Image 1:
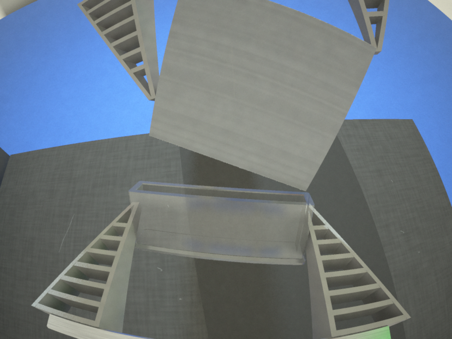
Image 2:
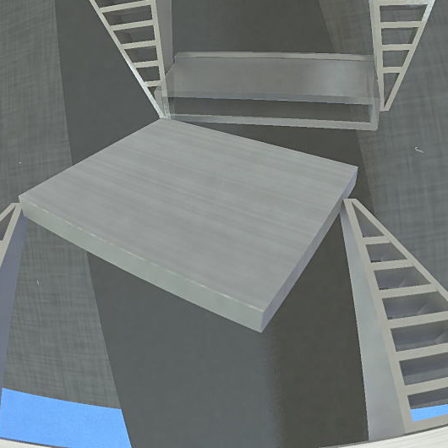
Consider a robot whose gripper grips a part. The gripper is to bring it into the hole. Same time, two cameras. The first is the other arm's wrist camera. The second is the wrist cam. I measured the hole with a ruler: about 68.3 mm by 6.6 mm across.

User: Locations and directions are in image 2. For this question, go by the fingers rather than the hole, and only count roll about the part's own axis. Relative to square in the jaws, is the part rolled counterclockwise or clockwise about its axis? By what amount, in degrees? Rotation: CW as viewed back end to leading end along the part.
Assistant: clockwise, 1 degree
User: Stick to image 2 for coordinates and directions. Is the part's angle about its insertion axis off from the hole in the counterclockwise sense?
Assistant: No.
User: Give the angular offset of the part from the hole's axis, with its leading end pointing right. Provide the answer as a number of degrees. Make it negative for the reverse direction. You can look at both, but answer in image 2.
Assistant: +19
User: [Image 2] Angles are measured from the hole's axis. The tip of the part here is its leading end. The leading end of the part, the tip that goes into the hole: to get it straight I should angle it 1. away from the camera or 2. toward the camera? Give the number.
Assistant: 2
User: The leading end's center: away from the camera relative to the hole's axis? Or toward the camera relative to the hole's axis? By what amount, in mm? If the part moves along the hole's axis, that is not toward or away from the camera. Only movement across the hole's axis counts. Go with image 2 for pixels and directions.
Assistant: away, 7.4 mm
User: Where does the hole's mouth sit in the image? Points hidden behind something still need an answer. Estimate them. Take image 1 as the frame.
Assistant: [219, 193]
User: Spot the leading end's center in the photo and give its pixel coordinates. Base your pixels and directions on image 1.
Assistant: [228, 160]
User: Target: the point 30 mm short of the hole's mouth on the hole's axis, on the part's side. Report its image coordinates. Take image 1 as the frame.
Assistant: [221, 116]
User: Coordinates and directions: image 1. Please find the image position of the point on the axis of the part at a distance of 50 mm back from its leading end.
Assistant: [271, 37]
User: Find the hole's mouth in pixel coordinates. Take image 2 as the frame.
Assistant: [263, 109]
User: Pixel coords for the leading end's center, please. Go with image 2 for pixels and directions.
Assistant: [251, 147]
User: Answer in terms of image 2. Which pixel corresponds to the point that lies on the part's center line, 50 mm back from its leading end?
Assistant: [150, 230]
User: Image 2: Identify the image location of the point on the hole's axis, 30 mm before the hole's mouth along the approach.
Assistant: [247, 168]
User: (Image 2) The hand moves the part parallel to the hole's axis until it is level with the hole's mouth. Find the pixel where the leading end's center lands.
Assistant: [257, 127]
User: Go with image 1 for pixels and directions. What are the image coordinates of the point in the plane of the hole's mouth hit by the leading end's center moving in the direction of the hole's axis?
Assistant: [227, 186]
